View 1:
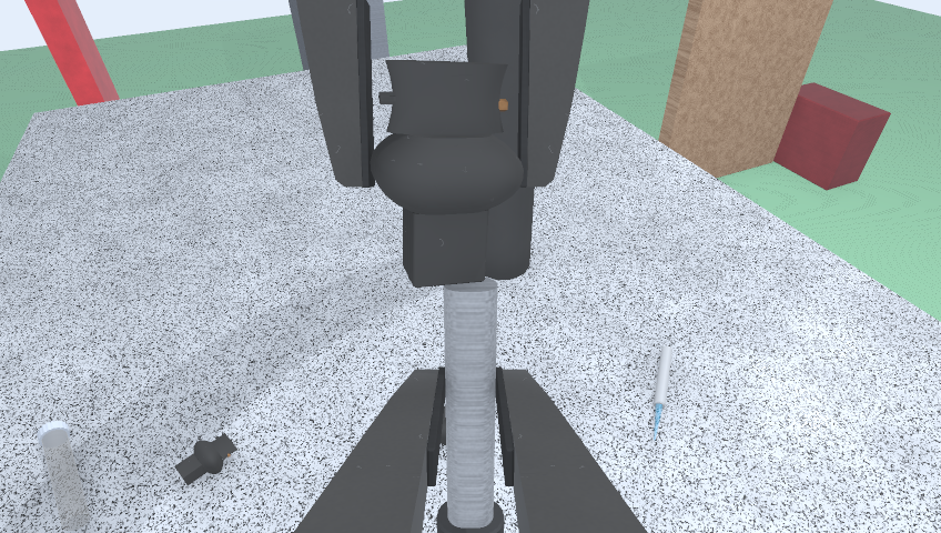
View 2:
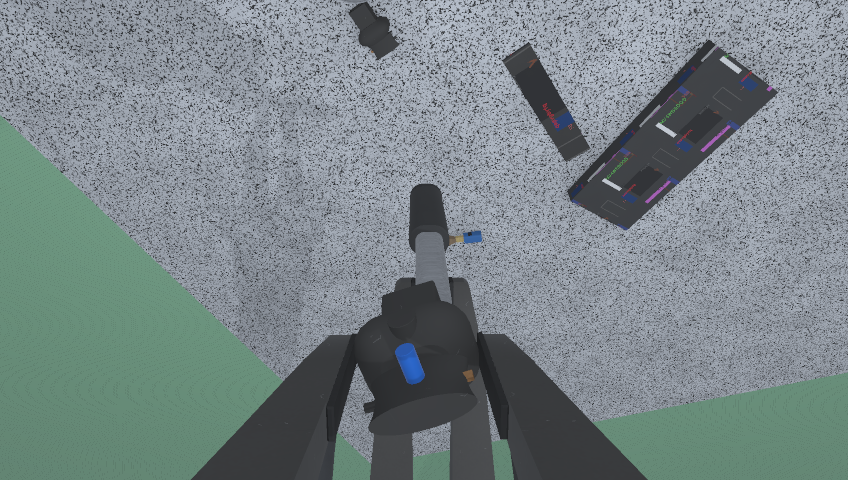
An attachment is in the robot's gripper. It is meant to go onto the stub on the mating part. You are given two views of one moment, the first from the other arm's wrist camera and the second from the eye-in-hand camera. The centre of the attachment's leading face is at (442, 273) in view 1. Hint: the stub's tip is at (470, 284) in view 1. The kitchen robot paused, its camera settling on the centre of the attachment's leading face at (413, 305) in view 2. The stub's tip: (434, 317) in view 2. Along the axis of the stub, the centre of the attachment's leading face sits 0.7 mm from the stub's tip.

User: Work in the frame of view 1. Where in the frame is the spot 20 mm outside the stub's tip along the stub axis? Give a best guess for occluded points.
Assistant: (470, 192)

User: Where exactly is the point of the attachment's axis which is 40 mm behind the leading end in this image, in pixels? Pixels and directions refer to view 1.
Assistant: (447, 83)

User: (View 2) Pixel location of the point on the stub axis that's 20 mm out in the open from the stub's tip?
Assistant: (437, 356)

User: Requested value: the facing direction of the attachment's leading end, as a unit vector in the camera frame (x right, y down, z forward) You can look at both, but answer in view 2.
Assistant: [-0.06, -0.40, 0.91]

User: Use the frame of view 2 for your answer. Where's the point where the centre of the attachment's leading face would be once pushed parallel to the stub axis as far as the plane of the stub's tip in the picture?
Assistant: (413, 303)

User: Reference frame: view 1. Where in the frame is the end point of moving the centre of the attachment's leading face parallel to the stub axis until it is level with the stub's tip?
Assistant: (442, 276)

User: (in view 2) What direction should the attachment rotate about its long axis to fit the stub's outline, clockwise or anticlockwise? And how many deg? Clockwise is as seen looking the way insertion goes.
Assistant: Clockwise, 17°

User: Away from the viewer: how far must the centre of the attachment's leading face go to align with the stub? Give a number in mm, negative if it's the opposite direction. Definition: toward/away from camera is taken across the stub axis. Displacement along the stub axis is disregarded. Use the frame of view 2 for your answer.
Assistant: +4.9

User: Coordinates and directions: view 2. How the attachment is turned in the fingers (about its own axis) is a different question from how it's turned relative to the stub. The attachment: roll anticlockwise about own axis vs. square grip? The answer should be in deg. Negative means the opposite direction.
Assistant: +17

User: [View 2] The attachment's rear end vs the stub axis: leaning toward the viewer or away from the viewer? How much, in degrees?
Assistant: Away, 3°

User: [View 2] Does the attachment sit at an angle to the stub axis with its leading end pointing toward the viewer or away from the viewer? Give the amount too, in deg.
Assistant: Toward, 3°
